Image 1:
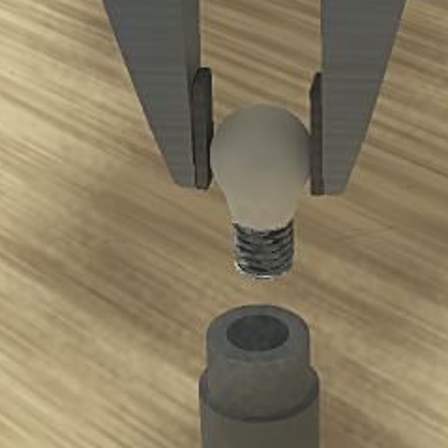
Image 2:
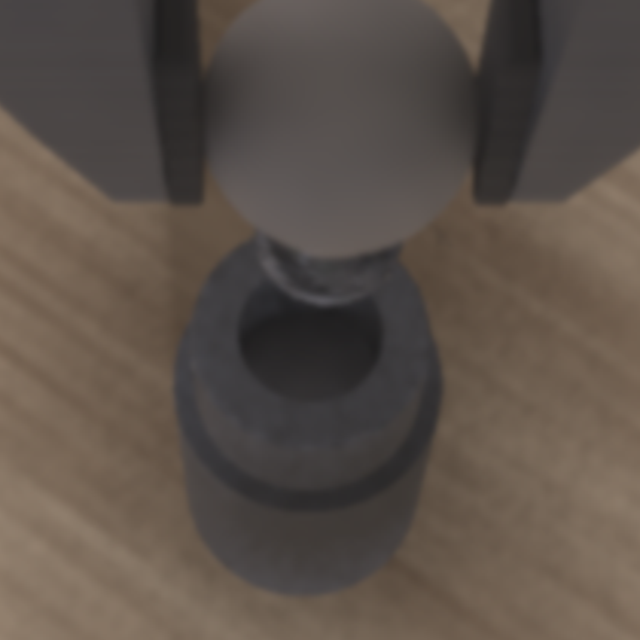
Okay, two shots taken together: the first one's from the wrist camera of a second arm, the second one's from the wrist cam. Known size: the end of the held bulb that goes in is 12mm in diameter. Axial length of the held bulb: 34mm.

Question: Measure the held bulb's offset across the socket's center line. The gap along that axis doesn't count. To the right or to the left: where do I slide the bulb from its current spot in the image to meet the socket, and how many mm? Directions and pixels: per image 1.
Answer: To the left, 2 mm
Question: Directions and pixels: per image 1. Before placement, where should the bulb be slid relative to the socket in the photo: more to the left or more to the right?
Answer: It should be slid more to the left.
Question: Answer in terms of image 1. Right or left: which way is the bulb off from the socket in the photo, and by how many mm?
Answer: Right, 2 mm
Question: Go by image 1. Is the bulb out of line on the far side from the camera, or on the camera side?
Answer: On the far side from the camera, 2 mm.
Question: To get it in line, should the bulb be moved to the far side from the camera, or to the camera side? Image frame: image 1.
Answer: To the camera side, 2 mm.
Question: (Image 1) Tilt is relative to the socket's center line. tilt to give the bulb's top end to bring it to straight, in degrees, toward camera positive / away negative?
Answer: -2°
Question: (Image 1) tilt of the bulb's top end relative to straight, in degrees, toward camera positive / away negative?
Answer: +2°
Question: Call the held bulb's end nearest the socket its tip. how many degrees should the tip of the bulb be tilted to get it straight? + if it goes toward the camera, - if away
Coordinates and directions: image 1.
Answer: +2°
